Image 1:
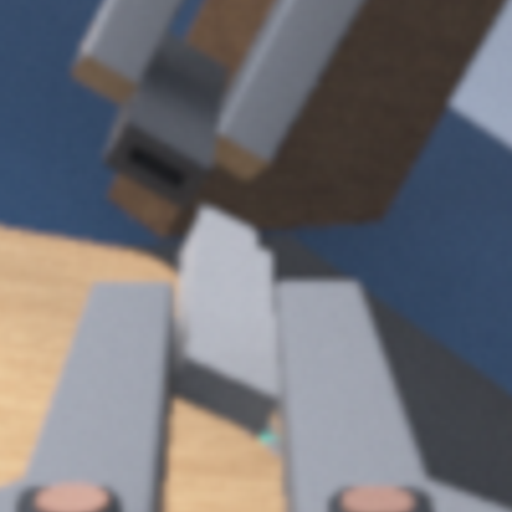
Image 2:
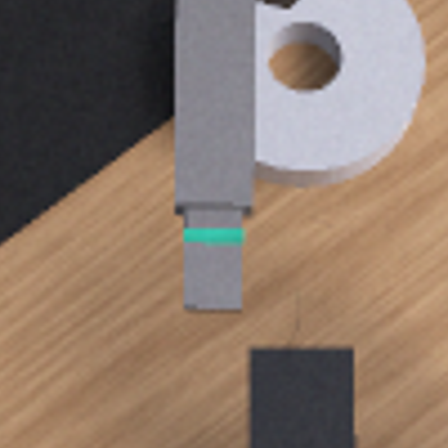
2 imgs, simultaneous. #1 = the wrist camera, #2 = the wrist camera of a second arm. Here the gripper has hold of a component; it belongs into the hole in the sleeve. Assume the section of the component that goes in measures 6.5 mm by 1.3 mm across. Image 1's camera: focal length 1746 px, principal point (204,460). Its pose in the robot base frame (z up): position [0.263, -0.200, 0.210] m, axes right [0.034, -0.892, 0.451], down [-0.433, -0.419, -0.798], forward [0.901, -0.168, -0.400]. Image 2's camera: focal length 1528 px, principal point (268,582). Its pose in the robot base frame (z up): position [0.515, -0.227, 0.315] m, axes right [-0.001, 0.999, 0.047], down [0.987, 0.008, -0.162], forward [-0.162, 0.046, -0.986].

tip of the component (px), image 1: (226,223)
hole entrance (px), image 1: (156,166)
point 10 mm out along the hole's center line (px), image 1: (148,196)
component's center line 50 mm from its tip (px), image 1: (224,377)
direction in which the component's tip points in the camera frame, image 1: [0.02, -0.40, 0.92]
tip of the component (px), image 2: (213,310)
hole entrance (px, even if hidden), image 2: (301,358)
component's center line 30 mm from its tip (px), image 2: (214,54)
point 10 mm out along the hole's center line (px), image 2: (300,274)
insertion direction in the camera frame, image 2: [0.00, 0.97, -0.22]
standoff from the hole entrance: 5.6 mm
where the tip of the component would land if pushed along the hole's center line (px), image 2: (212,357)
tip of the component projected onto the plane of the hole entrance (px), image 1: (229,206)

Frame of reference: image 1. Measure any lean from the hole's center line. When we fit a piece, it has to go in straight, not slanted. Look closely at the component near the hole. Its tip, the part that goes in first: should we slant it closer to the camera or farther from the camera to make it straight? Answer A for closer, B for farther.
A

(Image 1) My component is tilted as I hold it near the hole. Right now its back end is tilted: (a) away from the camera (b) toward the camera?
b

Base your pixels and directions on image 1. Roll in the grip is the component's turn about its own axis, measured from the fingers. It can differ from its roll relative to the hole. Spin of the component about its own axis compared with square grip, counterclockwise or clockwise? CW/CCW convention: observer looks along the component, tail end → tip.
clockwise

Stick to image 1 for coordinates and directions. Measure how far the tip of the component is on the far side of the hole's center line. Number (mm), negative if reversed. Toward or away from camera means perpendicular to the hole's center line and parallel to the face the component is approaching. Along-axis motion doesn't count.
+3.0

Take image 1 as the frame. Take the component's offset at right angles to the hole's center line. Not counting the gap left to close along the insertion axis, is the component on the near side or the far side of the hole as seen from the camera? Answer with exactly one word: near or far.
far

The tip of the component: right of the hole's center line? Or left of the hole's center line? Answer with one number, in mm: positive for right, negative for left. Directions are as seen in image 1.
+9.3

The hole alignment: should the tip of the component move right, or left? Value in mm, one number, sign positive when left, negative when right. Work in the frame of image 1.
+9.3

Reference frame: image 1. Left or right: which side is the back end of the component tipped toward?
Right

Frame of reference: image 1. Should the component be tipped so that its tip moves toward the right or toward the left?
Its tip should move toward the right.

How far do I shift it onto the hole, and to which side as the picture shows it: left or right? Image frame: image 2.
9.8 mm to the right

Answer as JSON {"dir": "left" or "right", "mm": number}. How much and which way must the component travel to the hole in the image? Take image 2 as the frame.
{"dir": "right", "mm": 9.8}
